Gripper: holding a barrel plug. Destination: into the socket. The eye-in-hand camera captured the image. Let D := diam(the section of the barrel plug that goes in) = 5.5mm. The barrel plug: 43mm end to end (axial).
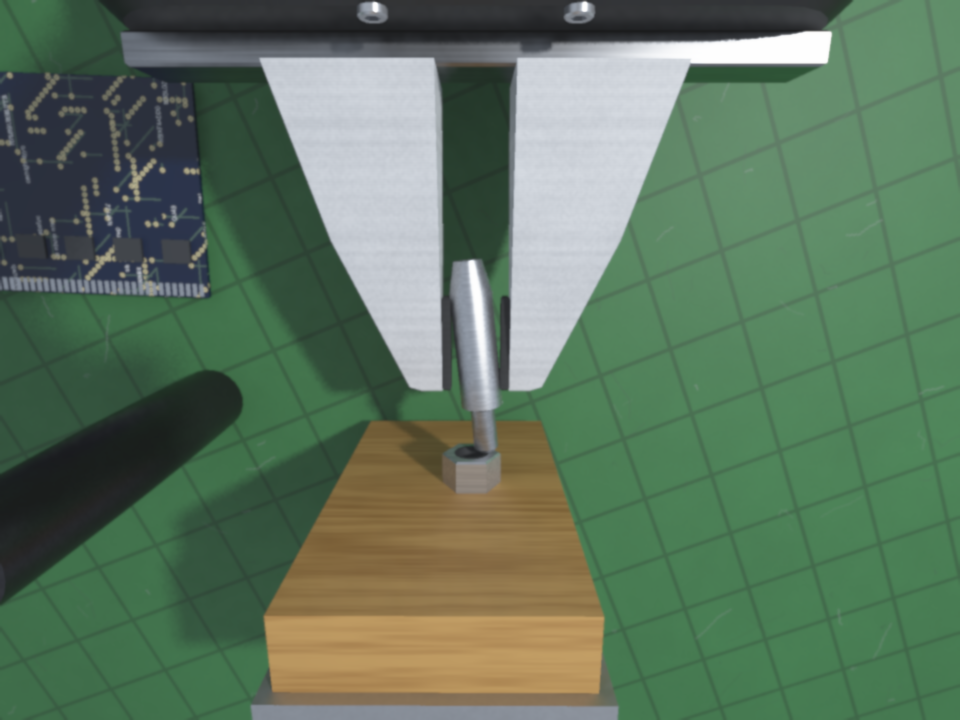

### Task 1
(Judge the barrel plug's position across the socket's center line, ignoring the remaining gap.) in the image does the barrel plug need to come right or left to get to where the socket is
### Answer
left

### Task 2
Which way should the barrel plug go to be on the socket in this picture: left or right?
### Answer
left

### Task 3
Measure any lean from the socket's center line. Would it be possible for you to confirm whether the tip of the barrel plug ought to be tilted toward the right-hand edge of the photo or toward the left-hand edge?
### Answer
It ought to be tilted toward the left-hand edge.

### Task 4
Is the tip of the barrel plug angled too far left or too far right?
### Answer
Too far right
